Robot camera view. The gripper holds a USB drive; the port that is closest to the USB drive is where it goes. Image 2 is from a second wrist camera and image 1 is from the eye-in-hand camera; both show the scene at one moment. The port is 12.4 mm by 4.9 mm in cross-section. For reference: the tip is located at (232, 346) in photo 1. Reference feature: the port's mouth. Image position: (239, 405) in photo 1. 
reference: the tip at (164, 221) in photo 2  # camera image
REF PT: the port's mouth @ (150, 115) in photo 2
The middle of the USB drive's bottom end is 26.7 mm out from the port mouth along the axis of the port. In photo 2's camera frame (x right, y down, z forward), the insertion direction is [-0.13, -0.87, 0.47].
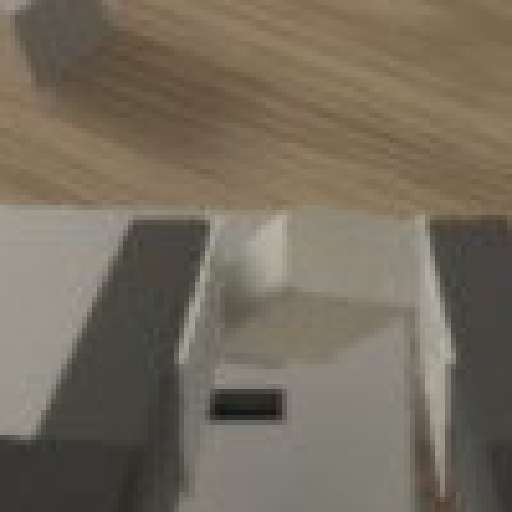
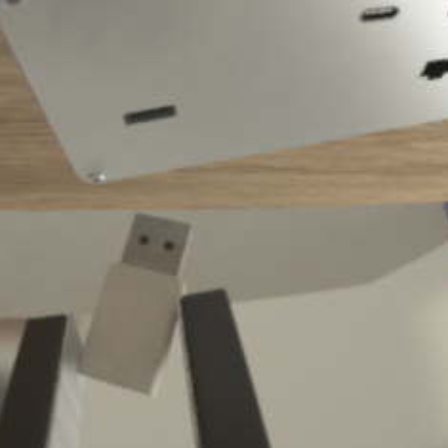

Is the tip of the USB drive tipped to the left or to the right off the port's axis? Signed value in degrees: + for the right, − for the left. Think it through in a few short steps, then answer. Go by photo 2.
Tip at (164, 221)
30 mm back along its center line: (123, 361)
If it were straight, that would be at (188, 365)
The difference has a component of 63.8 px to the left
At about 5.22 px/mm, that's 63.8 / 5.22 = 12.2 mm
Its back end leans asin(12.2 / 30) = 24° that way, so its tip points to the right
Answer: 24
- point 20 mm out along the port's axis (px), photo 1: (229, 363)
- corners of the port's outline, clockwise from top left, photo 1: (194, 388), (285, 389), (284, 423), (193, 421)
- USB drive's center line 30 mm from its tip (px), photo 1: (336, 270)
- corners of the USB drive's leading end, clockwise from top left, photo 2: (135, 211), (192, 223), (192, 231), (138, 219)
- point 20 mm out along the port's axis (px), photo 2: (163, 192)
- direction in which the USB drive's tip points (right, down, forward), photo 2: [0.28, -0.86, 0.43]
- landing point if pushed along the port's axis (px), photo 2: (146, 115)
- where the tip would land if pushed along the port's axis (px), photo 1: (246, 405)
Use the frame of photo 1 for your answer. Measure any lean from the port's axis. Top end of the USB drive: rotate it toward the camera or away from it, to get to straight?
Away
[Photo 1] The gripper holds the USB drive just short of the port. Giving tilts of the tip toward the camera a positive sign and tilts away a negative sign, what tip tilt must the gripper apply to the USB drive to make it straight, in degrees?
+8°
